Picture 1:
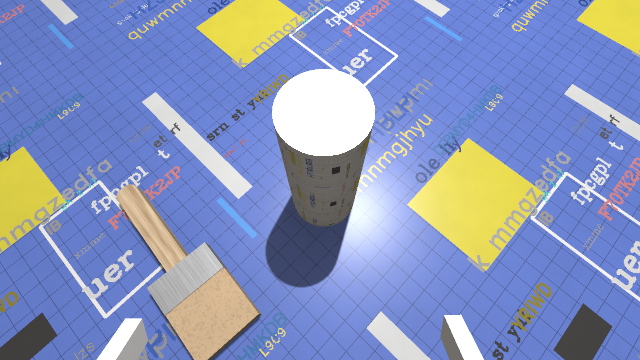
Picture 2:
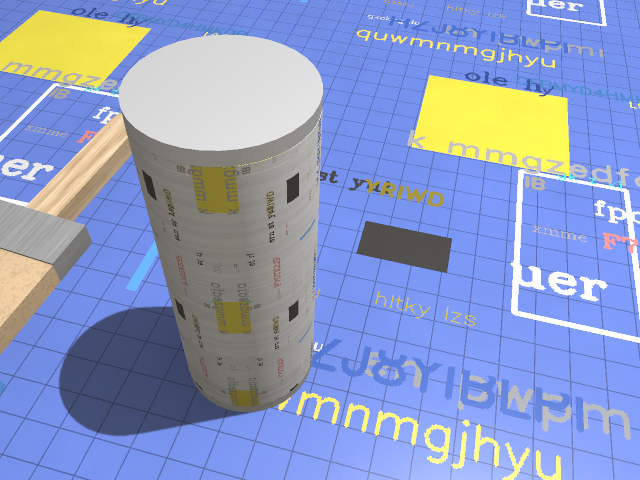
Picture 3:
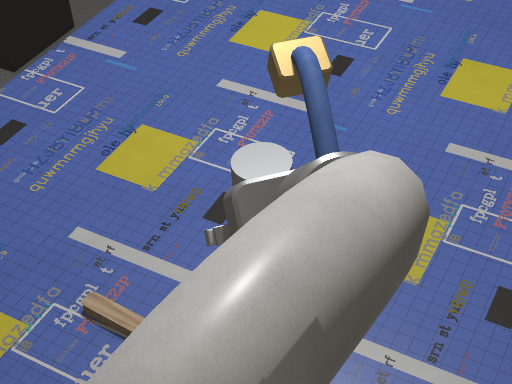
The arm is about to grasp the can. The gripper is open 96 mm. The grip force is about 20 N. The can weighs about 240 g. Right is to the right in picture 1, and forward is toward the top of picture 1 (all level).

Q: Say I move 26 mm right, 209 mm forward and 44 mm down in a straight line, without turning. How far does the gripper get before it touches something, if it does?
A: All the way
